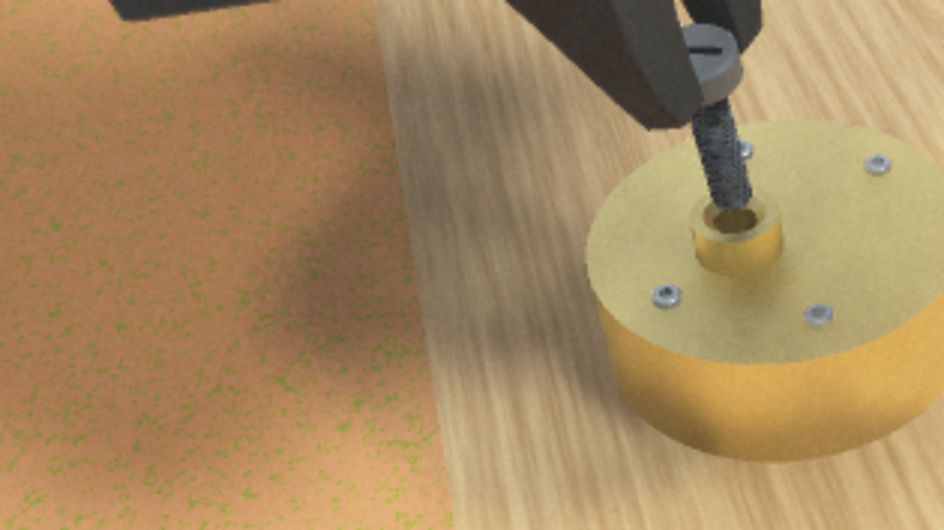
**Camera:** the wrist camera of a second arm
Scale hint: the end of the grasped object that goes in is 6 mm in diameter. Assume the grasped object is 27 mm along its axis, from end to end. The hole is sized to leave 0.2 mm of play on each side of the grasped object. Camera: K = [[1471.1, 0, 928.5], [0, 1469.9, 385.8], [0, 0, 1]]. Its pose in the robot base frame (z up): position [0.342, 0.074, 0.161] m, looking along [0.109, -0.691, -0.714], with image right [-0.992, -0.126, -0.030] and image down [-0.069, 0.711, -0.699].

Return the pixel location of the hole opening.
(734, 213)
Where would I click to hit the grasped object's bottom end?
(732, 196)
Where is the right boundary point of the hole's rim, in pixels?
(756, 210)
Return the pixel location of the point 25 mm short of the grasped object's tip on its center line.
(696, 64)
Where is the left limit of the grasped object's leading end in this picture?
(712, 200)
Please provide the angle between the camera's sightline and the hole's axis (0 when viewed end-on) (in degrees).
51.8°
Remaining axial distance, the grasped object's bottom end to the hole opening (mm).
3 mm
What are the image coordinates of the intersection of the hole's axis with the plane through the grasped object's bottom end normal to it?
(731, 196)
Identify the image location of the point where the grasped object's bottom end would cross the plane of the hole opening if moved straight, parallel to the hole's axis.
(735, 213)
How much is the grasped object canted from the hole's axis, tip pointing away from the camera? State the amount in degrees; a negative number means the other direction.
7.8
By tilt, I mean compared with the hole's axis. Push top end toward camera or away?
away
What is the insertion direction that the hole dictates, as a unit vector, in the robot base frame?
[0.00, 0.00, -1.00]
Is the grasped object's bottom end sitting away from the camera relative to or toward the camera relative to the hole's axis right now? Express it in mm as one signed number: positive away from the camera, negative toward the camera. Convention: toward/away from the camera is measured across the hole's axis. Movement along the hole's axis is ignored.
0
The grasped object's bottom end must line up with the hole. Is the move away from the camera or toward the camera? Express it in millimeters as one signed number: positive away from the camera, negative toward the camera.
0
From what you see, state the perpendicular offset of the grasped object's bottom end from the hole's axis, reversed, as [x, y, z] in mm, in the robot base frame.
[0.1, 0.0, 0.0]
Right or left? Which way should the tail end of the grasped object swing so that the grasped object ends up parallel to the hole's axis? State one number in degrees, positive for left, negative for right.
-4.2
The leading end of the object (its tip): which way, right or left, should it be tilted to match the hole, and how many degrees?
Left, 4.2°
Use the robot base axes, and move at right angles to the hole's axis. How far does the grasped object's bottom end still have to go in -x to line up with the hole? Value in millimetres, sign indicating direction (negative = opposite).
0
